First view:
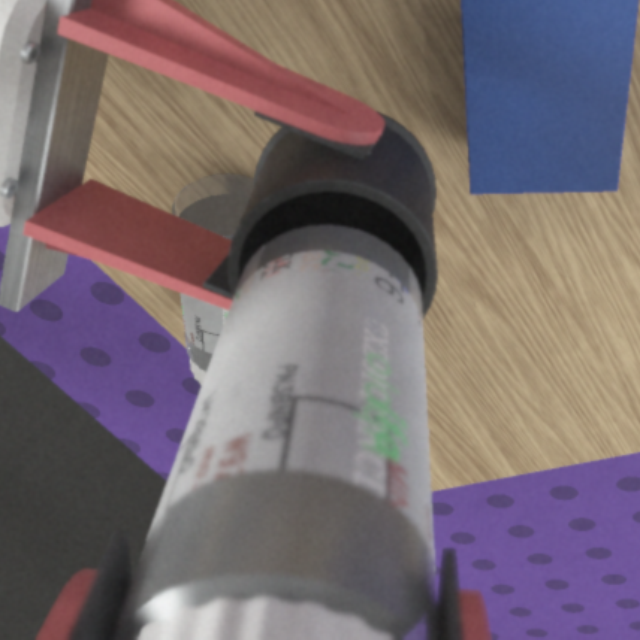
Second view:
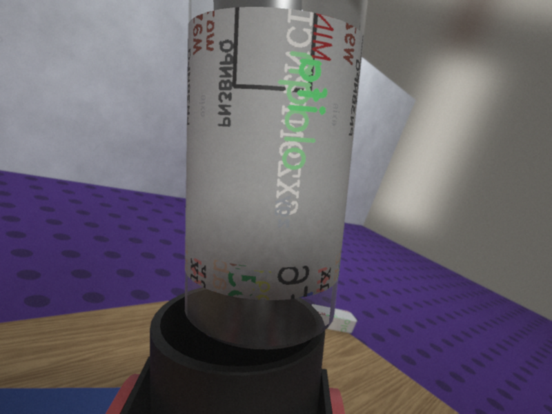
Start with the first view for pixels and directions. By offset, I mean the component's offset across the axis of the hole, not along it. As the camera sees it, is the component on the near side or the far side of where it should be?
the far side
